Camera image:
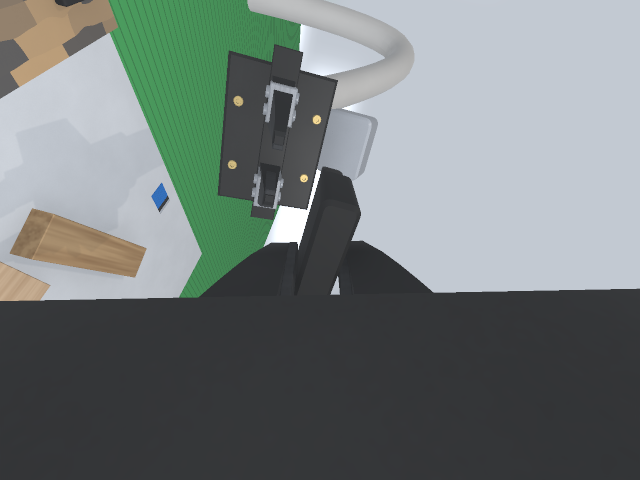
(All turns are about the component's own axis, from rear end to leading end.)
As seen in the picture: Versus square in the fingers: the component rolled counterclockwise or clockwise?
clockwise
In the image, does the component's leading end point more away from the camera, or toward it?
away
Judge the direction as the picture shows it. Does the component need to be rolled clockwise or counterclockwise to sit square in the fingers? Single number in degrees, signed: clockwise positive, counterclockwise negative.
-17
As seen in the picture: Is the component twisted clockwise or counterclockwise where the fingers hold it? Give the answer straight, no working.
clockwise
